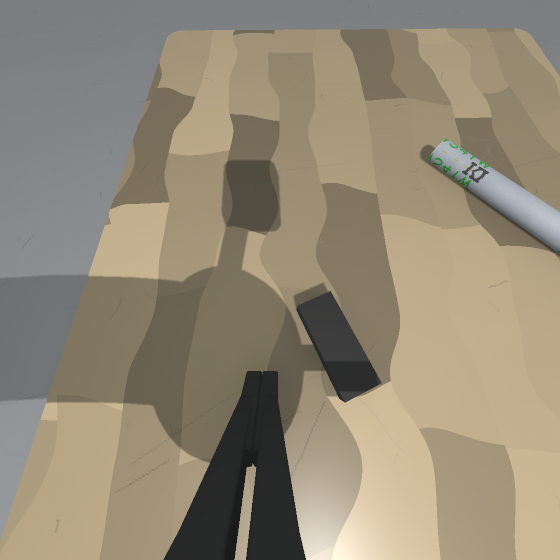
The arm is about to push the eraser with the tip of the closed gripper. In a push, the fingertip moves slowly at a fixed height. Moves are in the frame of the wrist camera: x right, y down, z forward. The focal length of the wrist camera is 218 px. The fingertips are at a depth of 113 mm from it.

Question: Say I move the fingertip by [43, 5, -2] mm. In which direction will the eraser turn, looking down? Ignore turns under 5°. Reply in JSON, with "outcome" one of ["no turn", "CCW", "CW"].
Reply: {"outcome": "CCW"}

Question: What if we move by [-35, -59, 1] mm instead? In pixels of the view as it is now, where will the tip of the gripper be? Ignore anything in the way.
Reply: [196, 264]
